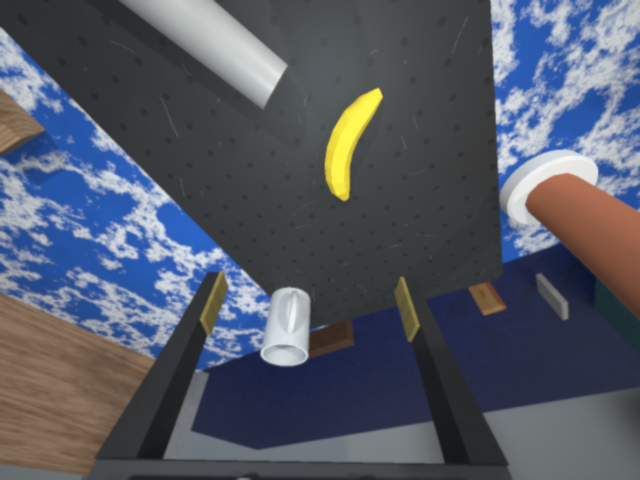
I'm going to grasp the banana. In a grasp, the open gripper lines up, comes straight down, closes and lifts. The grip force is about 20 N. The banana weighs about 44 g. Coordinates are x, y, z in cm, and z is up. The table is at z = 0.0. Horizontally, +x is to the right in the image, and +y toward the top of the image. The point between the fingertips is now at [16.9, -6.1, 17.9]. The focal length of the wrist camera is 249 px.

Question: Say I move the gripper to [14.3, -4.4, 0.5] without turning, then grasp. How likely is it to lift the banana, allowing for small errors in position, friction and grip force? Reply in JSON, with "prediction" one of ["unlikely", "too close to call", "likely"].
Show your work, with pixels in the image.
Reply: Open fingertips: [246, 145] and [338, 149]
Their height above the table: 0.5 cm
Way in: a finger hits the banana at [340, 154].
Answer: {"prediction": "unlikely"}

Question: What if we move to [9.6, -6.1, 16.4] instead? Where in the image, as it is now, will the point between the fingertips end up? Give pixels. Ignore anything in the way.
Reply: [197, 263]

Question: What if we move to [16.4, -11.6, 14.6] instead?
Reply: [308, 295]
